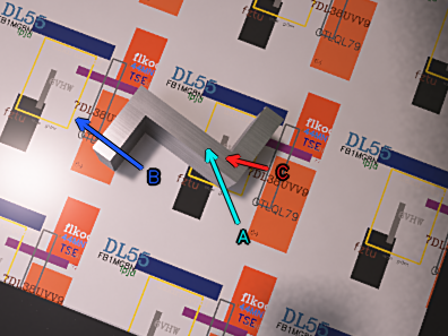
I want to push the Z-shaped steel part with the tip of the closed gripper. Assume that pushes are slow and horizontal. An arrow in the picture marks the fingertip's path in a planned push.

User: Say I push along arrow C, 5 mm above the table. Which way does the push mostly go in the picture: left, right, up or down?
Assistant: left

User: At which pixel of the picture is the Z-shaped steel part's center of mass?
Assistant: (185, 141)

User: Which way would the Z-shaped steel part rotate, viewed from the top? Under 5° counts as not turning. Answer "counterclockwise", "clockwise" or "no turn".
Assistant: no turn
